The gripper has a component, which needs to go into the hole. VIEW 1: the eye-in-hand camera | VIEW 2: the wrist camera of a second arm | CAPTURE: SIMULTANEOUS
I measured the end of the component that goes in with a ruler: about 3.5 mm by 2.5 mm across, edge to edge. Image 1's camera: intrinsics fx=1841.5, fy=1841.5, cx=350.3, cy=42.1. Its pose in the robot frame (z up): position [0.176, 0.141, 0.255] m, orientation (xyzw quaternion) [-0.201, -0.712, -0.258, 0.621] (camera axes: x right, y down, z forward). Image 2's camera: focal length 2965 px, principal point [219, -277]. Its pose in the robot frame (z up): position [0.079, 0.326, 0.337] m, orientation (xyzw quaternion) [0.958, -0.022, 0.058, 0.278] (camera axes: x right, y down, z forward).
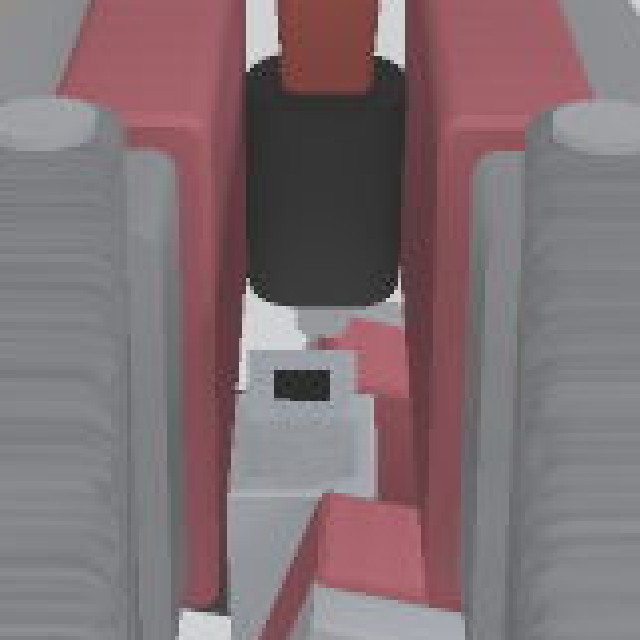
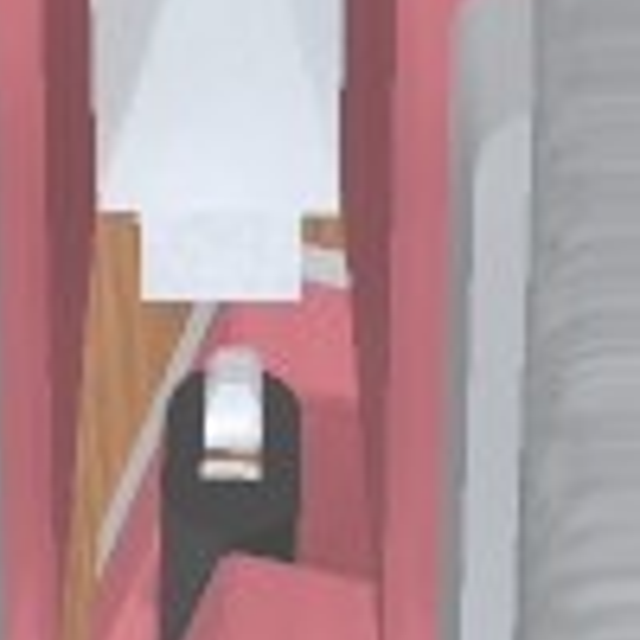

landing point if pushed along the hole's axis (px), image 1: [321, 391]
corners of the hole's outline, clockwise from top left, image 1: [274, 370], [329, 370], [329, 400], [273, 400]
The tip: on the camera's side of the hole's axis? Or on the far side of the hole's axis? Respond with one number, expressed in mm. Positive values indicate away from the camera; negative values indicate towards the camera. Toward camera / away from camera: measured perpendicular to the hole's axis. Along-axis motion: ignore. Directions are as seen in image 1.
-0.5
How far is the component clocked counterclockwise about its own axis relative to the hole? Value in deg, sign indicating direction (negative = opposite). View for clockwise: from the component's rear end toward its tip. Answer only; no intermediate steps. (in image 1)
0
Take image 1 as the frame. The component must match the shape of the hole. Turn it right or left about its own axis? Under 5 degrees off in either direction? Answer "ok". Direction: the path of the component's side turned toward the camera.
ok
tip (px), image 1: [322, 329]
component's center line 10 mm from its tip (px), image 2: [228, 525]
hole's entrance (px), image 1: [301, 385]
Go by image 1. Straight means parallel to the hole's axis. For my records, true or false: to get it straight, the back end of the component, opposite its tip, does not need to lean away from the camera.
True
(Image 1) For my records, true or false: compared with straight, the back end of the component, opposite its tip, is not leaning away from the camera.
False
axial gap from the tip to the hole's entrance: 6.2 mm
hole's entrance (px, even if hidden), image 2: [223, 237]
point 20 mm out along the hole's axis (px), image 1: [302, 173]
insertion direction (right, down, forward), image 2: [-0.01, -0.83, -0.55]
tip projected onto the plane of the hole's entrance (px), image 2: [234, 260]
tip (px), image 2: [235, 366]
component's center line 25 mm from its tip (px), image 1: [327, 30]
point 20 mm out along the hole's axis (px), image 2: [226, 557]
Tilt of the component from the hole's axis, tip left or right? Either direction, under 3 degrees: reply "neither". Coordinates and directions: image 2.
neither
